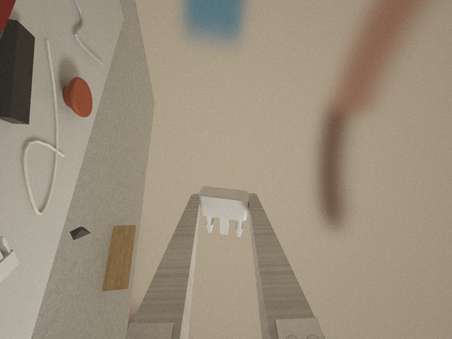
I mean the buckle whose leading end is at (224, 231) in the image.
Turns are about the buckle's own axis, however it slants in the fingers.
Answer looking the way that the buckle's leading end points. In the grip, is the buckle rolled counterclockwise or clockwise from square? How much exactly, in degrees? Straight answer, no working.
Clockwise, 10°
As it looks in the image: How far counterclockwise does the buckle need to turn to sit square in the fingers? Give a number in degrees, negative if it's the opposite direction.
10
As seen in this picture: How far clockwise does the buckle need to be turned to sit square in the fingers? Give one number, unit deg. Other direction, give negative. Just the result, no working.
-10
